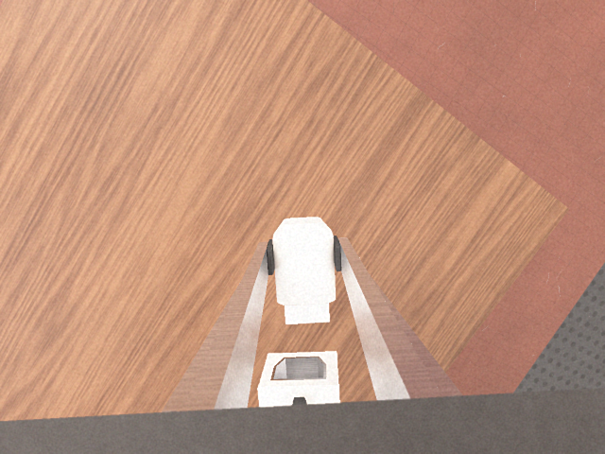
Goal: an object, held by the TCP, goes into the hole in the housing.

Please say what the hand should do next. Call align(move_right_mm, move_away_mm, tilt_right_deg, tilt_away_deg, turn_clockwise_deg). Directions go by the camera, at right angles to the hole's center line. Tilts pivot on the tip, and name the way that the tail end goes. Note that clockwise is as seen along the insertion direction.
align(-4.6, -21.2, -1, 2, 4)
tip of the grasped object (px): [307, 315]
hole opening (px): [299, 367]
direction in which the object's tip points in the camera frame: [0.05, 0.97, 0.23]
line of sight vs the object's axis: 65.1 degrees
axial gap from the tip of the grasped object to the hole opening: 12.1 mm
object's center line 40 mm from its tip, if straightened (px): [300, 224]
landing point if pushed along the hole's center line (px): [309, 341]
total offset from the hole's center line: 21.7 mm
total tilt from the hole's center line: 2.2 degrees
